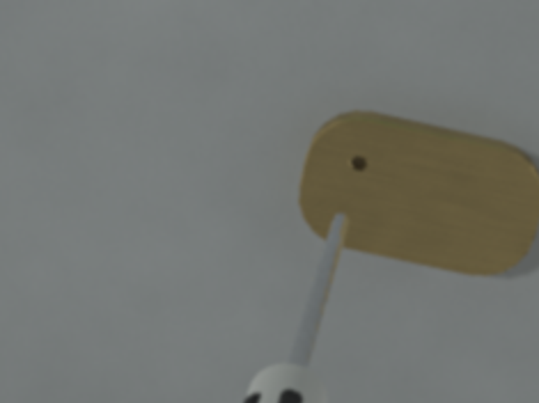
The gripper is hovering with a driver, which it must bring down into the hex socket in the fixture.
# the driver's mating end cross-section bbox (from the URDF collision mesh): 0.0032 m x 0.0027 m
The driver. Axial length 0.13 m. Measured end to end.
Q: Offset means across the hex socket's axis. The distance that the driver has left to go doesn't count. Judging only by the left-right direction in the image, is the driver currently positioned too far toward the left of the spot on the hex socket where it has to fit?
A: Yes
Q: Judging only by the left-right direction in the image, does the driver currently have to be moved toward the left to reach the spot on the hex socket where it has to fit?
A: No
